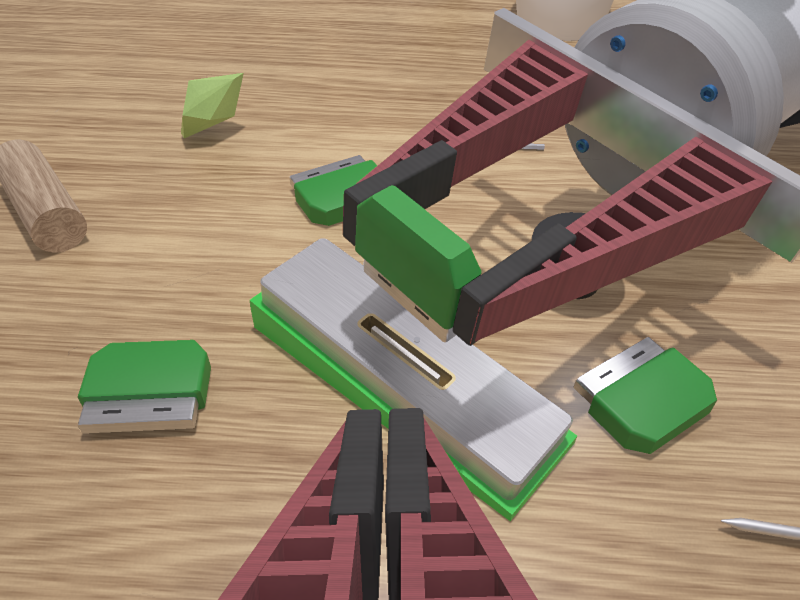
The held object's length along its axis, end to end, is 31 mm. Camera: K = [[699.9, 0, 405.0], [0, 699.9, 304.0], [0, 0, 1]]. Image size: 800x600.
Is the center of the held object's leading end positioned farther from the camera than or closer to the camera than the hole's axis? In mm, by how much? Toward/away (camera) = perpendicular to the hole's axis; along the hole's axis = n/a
closer, 2 mm
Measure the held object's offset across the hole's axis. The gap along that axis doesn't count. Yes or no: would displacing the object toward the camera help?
No
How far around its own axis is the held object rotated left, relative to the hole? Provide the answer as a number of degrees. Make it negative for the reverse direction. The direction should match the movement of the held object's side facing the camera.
+6
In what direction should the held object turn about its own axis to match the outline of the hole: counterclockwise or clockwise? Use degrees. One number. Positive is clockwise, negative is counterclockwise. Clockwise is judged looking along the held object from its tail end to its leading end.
-6
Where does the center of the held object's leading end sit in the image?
(408, 301)
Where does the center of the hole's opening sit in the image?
(405, 350)
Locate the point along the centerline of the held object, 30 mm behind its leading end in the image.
(419, 222)
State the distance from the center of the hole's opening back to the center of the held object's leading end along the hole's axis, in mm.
25 mm
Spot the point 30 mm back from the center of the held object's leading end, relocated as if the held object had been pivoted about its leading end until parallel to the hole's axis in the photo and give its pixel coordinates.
(419, 222)
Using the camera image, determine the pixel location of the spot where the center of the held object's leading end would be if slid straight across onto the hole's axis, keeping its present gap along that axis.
(413, 297)
